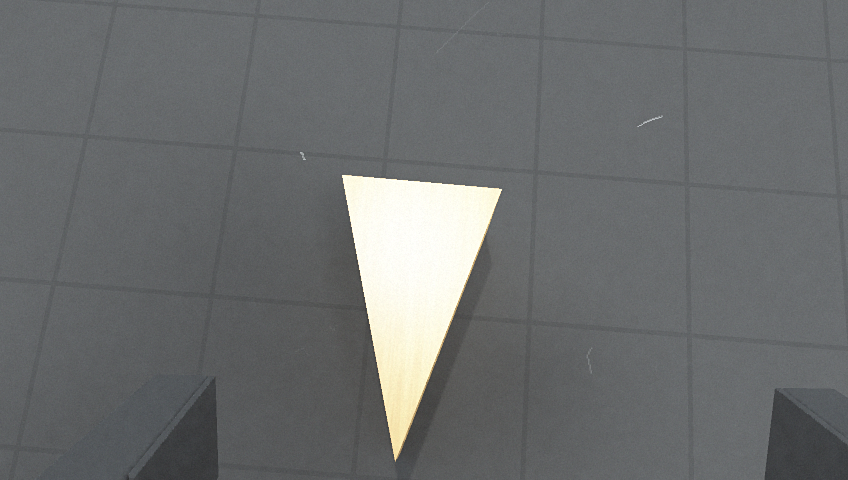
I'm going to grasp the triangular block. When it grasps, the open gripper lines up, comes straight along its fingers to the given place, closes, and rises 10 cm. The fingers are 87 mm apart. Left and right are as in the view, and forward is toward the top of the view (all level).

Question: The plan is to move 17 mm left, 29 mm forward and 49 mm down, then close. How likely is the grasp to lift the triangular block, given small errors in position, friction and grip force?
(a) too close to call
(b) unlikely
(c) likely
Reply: b

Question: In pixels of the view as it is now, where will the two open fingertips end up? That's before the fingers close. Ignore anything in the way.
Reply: [212, 297] and [581, 305]
